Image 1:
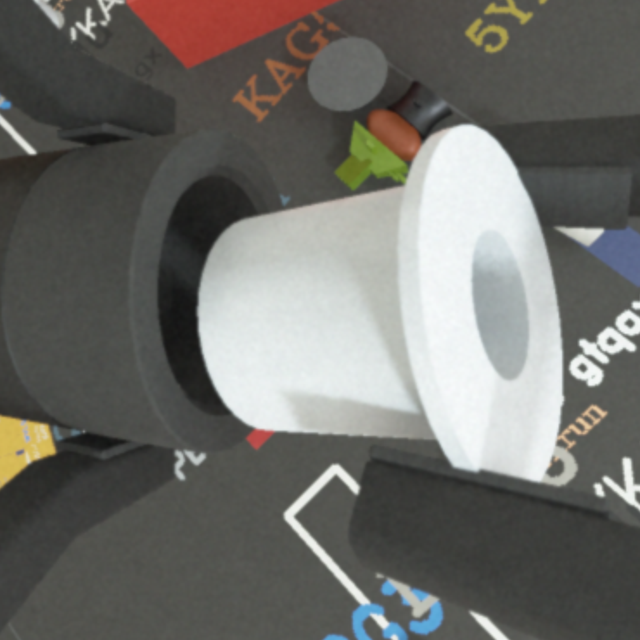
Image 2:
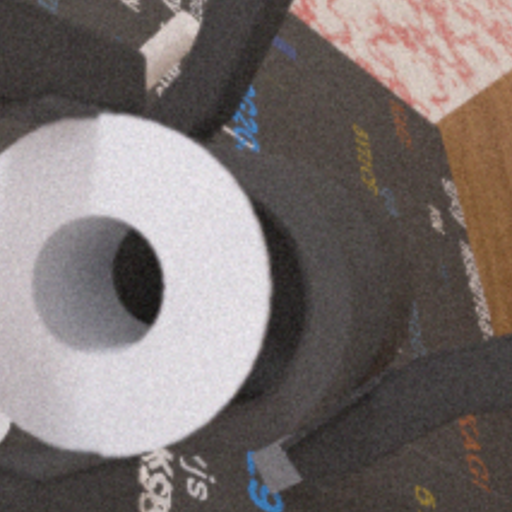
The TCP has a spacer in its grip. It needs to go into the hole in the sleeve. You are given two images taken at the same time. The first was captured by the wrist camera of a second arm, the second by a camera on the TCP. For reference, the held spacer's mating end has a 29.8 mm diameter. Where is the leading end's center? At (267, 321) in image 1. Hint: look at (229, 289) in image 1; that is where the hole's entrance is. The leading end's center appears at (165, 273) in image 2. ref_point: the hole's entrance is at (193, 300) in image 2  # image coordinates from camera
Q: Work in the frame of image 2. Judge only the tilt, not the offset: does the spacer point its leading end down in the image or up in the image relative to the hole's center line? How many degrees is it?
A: up, 1°
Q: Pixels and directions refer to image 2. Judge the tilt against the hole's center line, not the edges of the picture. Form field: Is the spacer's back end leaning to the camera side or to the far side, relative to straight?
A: The back end leans 11° to the camera side.
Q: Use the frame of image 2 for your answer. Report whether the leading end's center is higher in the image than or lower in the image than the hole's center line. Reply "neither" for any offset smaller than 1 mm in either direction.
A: higher
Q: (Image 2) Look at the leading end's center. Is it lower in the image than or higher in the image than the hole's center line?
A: higher
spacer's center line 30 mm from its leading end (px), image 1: (489, 304)
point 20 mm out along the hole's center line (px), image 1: (360, 292)
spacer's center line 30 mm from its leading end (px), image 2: (100, 284)
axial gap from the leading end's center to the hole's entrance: 7 mm
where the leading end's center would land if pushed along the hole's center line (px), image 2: (185, 270)
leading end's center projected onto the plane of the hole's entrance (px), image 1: (223, 319)
